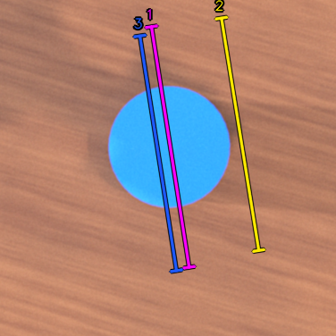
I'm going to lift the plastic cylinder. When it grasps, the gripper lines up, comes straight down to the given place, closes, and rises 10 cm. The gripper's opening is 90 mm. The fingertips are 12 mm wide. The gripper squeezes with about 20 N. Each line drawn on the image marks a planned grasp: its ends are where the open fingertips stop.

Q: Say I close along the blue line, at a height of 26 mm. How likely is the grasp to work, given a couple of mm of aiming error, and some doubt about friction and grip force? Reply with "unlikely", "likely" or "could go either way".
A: likely
